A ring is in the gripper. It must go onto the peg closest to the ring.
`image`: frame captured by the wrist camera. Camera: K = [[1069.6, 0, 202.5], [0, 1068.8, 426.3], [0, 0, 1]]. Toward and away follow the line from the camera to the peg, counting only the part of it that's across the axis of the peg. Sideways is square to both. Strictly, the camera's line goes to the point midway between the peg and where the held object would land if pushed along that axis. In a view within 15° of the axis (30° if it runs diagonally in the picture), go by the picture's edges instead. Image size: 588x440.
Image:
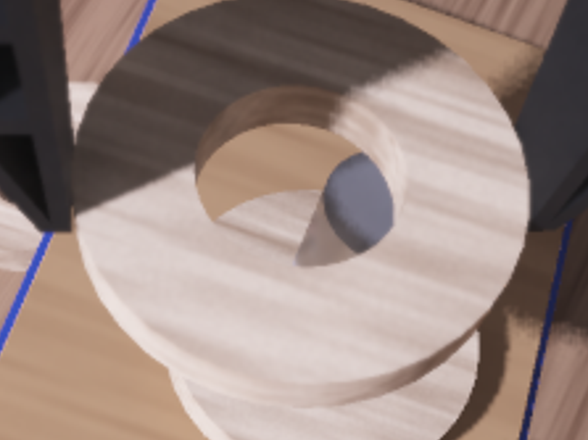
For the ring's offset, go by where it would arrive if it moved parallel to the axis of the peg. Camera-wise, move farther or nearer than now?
Farther
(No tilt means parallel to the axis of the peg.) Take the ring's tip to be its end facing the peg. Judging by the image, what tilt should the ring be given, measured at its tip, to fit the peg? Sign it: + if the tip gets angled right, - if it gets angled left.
-5°
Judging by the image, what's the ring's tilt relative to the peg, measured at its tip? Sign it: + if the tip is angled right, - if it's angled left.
5°
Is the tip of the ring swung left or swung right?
It's swung right.
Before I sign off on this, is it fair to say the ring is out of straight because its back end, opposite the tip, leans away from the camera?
No
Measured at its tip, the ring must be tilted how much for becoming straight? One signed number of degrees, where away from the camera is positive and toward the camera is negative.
-2°
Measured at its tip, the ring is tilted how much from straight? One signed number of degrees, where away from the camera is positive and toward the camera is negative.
+2°
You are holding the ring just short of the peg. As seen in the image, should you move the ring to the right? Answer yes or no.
Yes
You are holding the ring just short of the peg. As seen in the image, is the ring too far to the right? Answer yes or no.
No
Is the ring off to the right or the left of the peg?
It's off to the left.
